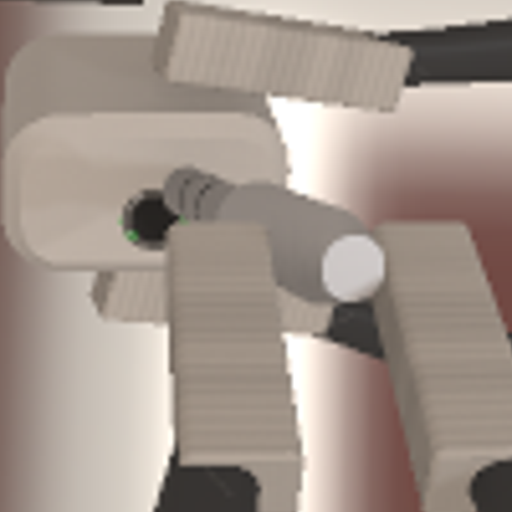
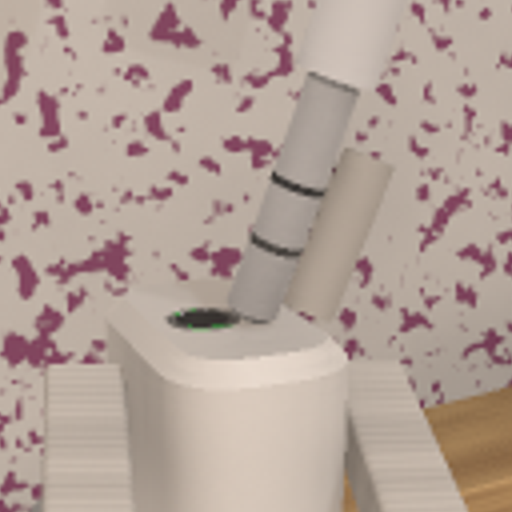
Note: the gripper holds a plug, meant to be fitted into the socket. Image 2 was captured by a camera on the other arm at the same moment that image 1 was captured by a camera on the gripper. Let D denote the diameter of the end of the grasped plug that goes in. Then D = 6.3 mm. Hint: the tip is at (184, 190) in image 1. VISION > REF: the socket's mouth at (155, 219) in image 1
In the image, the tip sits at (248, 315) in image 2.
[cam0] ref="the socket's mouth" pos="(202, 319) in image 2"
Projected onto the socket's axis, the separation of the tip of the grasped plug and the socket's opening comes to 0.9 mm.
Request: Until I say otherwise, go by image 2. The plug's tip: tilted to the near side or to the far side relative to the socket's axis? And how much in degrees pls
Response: 3 deg to the far side

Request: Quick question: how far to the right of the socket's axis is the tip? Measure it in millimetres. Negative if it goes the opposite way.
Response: +5

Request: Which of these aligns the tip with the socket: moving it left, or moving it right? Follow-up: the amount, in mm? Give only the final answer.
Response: 5 mm left

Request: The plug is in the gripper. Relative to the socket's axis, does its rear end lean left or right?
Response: right

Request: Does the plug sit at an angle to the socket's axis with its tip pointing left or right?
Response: left

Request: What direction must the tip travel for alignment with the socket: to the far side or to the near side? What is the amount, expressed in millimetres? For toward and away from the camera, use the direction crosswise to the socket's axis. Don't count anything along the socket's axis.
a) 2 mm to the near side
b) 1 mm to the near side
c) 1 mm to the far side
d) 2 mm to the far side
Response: d
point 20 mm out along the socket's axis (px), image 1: (169, 294)
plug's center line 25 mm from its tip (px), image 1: (243, 218)
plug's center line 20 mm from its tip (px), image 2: (306, 158)
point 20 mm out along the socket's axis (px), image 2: (199, 153)
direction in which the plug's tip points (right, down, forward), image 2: [-0.28, 0.91, 0.29]
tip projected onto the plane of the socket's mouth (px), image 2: (248, 323)
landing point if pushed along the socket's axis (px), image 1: (183, 187)
